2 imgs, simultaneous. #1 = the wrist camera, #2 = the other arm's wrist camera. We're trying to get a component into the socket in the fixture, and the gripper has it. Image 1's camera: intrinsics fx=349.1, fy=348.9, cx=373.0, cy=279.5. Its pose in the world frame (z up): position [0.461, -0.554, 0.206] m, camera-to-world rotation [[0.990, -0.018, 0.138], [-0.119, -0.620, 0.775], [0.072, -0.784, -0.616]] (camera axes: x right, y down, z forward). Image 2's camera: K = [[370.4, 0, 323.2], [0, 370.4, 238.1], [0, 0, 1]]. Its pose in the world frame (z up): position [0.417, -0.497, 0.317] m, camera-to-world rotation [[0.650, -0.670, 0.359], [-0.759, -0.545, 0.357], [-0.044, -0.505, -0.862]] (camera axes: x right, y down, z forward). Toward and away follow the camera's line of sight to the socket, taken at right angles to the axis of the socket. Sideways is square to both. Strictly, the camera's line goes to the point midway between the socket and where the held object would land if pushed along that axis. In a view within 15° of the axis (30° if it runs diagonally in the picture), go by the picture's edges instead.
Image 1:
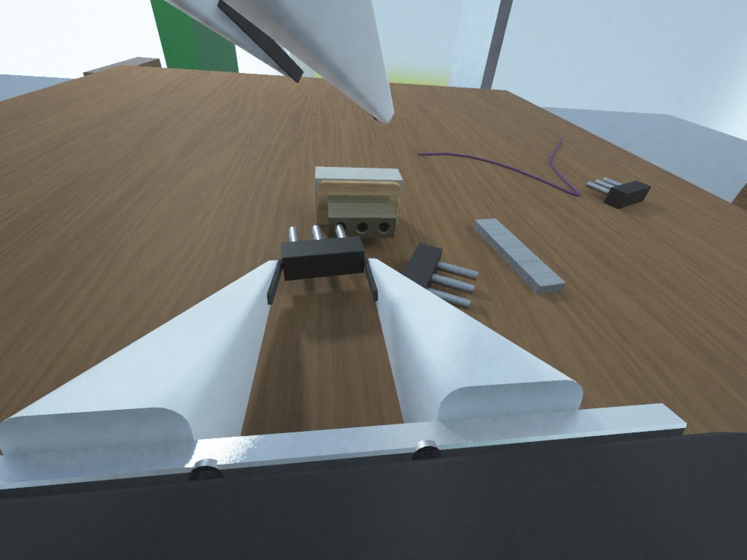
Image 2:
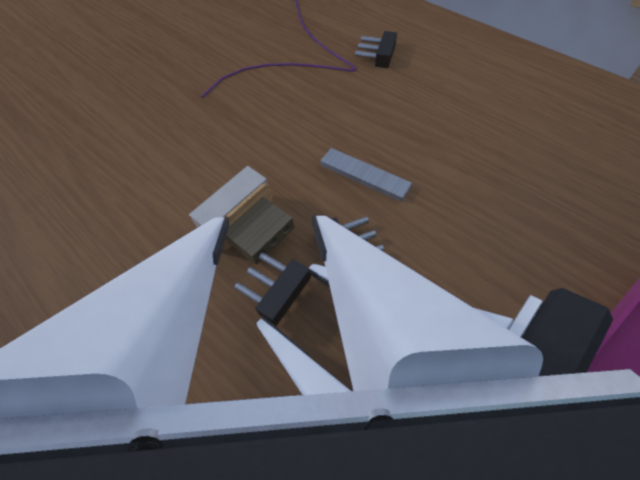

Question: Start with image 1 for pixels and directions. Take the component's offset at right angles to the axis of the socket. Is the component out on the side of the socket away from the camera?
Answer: No
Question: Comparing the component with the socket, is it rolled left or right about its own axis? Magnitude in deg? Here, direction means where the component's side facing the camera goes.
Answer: Left, 0.7°
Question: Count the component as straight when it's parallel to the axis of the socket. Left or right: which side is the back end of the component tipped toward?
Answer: Right
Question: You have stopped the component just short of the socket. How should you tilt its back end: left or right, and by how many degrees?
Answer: Left, 7.4°
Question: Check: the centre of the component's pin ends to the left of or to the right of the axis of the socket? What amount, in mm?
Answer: Left, 24.6 mm
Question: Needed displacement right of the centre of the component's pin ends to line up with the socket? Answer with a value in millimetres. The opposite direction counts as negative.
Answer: 24.6
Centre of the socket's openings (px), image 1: (362, 228)
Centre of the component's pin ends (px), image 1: (316, 229)
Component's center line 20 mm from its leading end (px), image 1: (321, 249)
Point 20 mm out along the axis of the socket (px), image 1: (366, 248)
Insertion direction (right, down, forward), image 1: [-0.12, -0.62, 0.78]
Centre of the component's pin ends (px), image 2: (249, 270)
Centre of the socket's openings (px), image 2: (274, 241)
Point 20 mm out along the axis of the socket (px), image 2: (297, 258)
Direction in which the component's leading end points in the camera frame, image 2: [-0.84, -0.45, 0.31]
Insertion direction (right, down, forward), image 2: [-0.76, -0.54, 0.36]
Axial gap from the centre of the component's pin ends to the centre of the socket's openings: 3.0 mm
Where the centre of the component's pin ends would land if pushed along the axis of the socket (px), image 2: (246, 267)
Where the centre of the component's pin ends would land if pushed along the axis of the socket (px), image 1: (316, 226)
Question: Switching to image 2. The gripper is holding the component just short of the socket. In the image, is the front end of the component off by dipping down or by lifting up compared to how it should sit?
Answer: down
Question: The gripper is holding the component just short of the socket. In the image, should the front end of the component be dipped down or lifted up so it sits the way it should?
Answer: up
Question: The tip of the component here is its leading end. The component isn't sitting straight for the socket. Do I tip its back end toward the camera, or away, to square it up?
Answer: Toward
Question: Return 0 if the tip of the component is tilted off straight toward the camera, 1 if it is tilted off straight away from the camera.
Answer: 0
